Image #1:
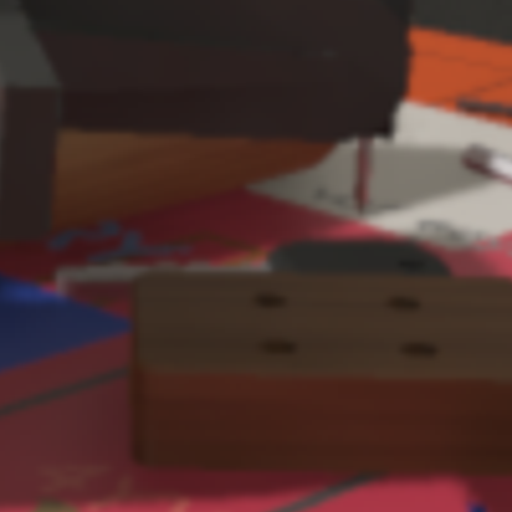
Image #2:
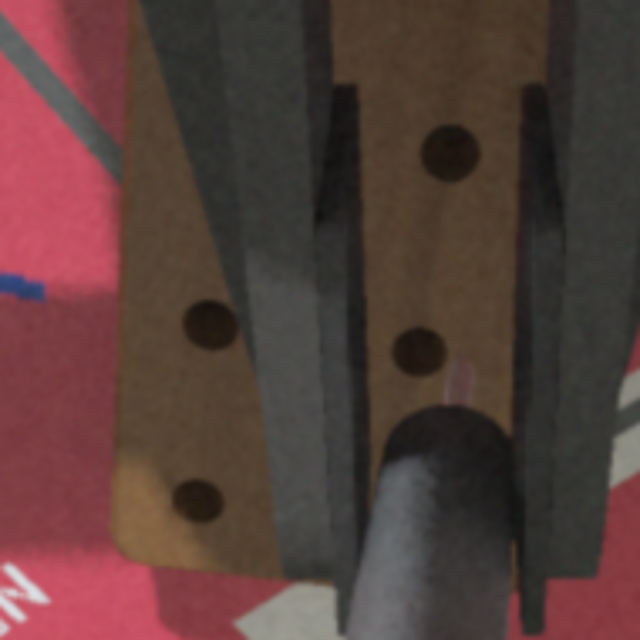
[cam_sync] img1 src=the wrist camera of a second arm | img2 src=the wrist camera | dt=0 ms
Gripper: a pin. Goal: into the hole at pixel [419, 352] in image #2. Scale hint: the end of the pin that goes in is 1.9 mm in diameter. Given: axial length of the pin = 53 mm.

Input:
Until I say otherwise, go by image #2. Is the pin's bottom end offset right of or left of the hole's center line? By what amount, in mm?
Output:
3.4 mm right

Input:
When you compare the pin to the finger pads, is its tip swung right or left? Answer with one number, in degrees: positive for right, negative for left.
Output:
4

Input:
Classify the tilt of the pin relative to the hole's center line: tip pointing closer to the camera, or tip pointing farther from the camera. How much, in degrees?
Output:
0°

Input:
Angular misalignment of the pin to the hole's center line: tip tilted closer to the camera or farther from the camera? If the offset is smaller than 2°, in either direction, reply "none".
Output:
none

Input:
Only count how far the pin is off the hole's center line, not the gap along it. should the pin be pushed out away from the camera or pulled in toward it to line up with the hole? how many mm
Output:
pushed out away from the camera, 5.4 mm

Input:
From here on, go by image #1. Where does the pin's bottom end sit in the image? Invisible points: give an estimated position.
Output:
[359, 216]

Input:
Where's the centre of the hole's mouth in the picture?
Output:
[402, 303]

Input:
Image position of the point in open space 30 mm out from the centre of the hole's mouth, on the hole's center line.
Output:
[416, 74]

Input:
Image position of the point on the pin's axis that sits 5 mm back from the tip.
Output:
[362, 179]

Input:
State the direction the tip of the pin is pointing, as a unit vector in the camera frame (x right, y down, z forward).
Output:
[-0.05, 0.94, 0.33]

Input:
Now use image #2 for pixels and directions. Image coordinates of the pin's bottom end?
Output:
[463, 353]

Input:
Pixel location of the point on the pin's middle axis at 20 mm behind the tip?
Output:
[445, 497]

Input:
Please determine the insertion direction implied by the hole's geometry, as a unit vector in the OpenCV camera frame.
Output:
[-0.01, -0.55, 0.84]

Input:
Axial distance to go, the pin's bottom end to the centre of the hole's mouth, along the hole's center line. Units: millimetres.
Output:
10.7 mm

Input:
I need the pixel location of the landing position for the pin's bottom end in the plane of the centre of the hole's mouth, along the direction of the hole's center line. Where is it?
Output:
[461, 292]

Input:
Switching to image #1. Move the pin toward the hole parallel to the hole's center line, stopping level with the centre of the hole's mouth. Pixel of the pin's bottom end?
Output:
[355, 295]

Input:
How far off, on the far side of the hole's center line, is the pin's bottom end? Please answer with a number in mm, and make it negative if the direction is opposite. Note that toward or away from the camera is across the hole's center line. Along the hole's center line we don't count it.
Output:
1.9

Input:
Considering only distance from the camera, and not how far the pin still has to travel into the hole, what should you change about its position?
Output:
Move it closer to the camera
